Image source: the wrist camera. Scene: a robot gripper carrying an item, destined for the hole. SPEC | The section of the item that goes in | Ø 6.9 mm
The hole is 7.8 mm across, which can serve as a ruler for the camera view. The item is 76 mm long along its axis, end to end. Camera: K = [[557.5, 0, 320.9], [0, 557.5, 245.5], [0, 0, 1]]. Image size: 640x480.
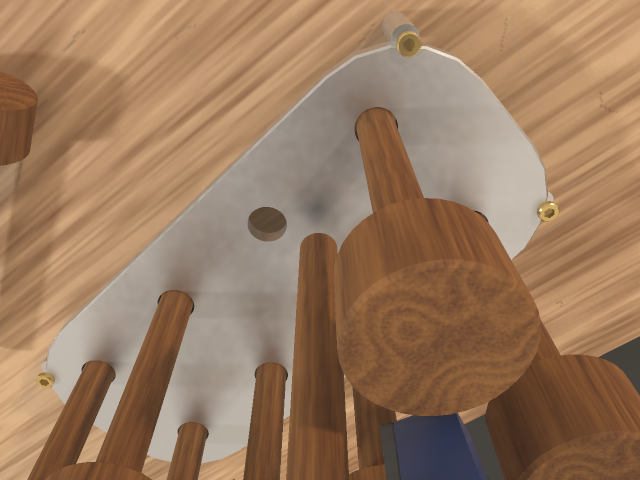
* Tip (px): (318, 249)
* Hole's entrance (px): (267, 224)
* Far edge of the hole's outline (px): (266, 241)
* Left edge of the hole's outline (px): (247, 223)
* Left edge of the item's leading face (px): (300, 247)
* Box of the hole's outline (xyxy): [247, 206, 286, 241]
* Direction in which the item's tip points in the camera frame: [0.00, -0.51, 0.86]
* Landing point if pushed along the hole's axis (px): (318, 228)
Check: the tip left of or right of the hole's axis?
Right
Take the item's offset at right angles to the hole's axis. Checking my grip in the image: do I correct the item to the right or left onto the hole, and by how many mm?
Left, 10.0 mm
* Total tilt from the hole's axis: 1°
